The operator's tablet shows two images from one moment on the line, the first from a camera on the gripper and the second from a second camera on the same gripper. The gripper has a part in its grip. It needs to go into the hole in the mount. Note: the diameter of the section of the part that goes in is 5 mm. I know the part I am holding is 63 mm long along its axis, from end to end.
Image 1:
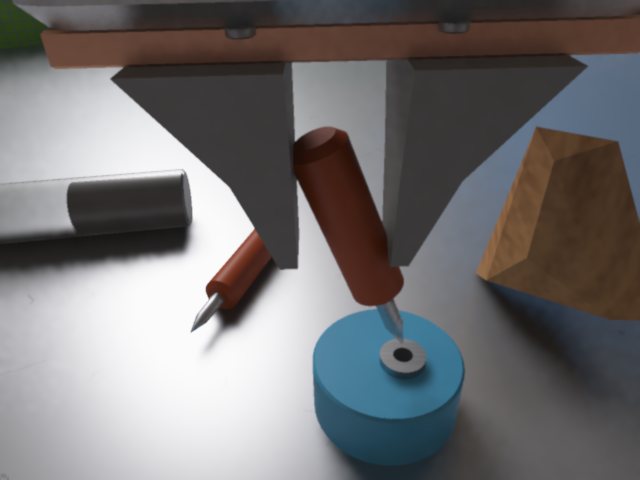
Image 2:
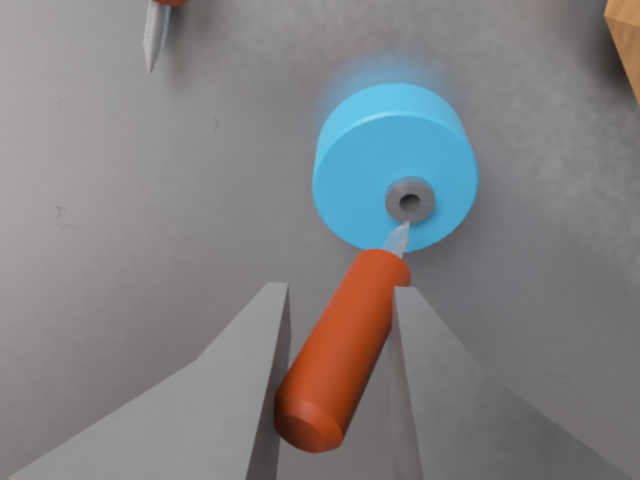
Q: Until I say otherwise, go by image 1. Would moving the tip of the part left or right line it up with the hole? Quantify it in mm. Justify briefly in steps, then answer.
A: Tip at [401, 342], hole at [403, 354]
Gap along the axis ≈ 6.4 mm
Pushed straight in, it lands at [400, 358]
Its miss has a component of 2.2 px left
Scale that way ≈ 3.63 px/mm
Offset = 2.2 / 3.63 = 0.6 mm
Answer: 0.6 mm right
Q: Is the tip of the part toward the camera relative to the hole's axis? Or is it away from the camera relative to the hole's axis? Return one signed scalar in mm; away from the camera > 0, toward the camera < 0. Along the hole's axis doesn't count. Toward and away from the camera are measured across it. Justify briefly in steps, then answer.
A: Image 1: tip at [401, 342], hole at [403, 354]
Image 2: tip at [407, 221], hole at [410, 203]
Let g be the gap along the axis, d the offset away from image 1's camera, and s the offset to the right in image 1
s ≈ -0.6 mm
In image 1 it looks 3.3 mm out along the axis: 0.7 g + 0.72 d = 3.3
In image 2 it looks 4.6 mm out along the axis: 0.55 g - 0.75 d + 0.37 s = 4.6
Solving: g = 6.5 mm, d = -1.7 mm
Answer: -1.7
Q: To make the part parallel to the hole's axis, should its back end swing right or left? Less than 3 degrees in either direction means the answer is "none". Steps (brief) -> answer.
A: Tip at [401, 342]
50 mm back along its center line: [336, 191]
If it were straight, that would be at [418, 175]
The difference has a component of 78.8 px left
At about 4.63 px/mm, that's 78.8 / 4.63 = 17.0 mm
Its back end leans asin(17.0 / 50) = 20° that way, so its tip points right
Answer: Right
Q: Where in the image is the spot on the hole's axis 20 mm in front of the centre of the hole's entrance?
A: [408, 300]
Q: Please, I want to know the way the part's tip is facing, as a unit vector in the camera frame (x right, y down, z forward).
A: [0.37, 0.76, 0.53]
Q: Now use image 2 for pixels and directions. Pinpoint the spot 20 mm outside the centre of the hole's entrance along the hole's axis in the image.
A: [417, 250]
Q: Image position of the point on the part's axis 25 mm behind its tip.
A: [375, 284]
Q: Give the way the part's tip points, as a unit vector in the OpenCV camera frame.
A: [0.40, -0.57, 0.72]
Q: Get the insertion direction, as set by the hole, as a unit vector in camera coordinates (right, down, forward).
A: [0.05, -0.61, 0.79]
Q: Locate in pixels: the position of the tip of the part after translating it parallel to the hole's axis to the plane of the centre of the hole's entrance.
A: [405, 207]
